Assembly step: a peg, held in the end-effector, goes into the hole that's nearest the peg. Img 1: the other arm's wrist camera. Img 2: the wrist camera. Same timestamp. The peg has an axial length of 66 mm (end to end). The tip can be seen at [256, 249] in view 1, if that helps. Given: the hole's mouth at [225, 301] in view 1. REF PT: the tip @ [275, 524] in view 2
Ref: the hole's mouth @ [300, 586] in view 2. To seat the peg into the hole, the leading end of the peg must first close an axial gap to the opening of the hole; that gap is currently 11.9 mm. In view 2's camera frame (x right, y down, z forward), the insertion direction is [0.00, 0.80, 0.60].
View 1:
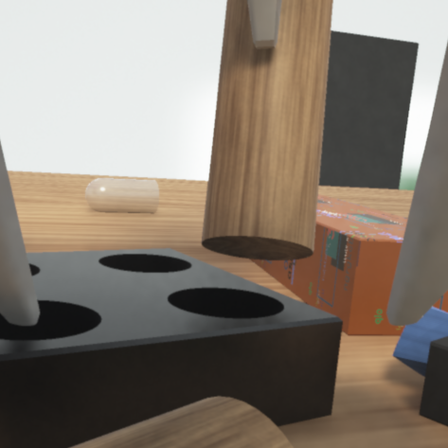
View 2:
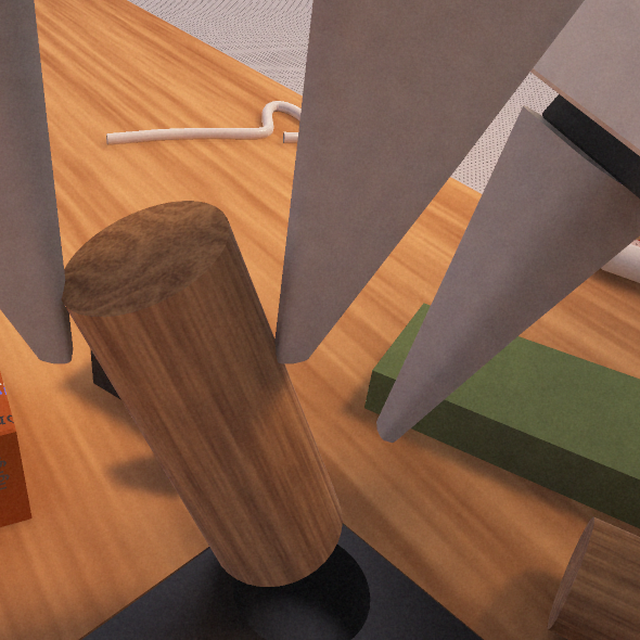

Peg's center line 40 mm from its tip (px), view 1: [271, 86]
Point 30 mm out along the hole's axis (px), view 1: [236, 168]
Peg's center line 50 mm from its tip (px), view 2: [183, 337]
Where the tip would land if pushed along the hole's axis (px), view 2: [270, 561]
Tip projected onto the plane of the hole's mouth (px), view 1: [252, 298]
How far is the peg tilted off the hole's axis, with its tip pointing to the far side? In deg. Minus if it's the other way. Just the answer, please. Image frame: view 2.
7
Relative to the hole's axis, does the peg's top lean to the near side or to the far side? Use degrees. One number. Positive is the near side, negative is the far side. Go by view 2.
7
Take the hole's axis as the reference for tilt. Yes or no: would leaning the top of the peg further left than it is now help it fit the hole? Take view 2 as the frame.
no
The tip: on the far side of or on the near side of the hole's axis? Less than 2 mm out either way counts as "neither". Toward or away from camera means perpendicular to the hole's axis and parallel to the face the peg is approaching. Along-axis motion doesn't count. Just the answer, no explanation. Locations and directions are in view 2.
Far side
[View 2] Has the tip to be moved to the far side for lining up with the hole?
No
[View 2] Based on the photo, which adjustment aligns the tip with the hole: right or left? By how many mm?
Right, 6.5 mm
